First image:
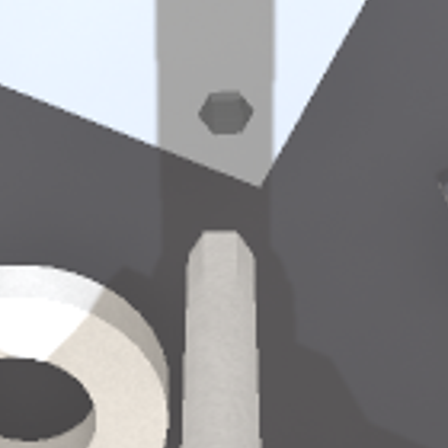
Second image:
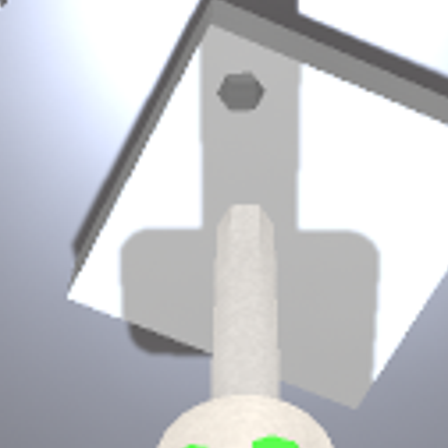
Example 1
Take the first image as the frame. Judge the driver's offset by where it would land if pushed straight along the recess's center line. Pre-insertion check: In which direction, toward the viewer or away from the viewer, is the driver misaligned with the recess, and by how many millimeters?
Toward the viewer, 1.4 mm

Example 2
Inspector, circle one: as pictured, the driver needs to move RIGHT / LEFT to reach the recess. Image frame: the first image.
Right
